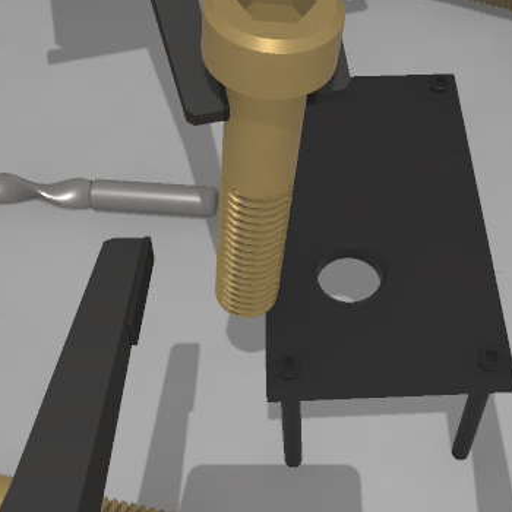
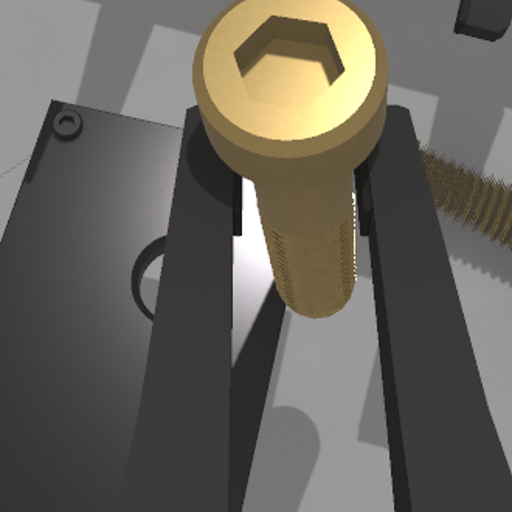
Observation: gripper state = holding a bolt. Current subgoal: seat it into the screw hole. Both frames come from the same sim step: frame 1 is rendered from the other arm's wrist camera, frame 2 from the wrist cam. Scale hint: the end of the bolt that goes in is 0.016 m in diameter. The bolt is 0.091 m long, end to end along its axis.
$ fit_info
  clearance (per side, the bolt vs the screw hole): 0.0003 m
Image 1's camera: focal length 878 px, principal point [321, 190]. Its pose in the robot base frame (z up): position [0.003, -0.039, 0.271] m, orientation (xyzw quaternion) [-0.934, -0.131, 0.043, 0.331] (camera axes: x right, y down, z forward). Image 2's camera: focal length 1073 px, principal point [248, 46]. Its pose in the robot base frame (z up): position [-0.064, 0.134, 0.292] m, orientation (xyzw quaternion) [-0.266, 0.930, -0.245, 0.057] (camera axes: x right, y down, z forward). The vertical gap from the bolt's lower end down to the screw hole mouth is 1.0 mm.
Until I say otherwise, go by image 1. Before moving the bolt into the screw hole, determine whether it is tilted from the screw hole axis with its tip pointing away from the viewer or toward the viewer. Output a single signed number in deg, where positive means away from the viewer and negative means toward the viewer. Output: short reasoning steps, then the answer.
If it were straight, the bolt would be seen about 33° from end-on
It's seen about 34° from end-on
Its upper end leans 34 - 33 = 1° away from the viewer, so its tip points toward the viewer
So: -1
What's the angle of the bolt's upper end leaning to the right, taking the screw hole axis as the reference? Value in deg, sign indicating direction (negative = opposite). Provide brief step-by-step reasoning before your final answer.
Tip at [246, 292]
50 mm back along its center line: [259, 157]
If it were straight, that would be at [231, 161]
The difference has a component of 27.6 px to the right
At about 4.87 px/mm, that's 27.6 / 4.87 = 5.7 mm
Its upper end leans asin(5.7 / 50) = 7° that way, so its tip points to the left
So: 7
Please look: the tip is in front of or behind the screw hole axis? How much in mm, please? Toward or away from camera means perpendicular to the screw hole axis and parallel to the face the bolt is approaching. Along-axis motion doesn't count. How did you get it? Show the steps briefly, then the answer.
Image 1: tip at [246, 292], screw hole at [349, 271]
Image 2: tip at [315, 280], screw hole at [180, 279]
Let g be the gap along the axis, d the offset away from image 1's camera, and s the offset to the right in image 1
s ≈ -26.1 mm
In image 1 it looks -6.8 mm out along the axis: 0.56 g + 0.83 d + 0.09 s = -6.8
In image 2 it looks -3.3 mm out along the axis: 0.29 g - 0.89 d + 0.35 s = -3.3
Solving: g = 1.2 mm, d = -6.2 mm
So: 6.2 mm in front
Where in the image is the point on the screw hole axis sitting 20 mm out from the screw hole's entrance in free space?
[352, 224]
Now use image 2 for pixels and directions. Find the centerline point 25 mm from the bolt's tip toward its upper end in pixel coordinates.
[310, 237]
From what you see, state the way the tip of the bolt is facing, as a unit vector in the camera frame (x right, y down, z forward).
[0.09, 0.49, 0.87]
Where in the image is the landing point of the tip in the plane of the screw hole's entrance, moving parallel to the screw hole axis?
[315, 281]
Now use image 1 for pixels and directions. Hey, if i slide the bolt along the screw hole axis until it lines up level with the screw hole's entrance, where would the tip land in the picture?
[246, 294]
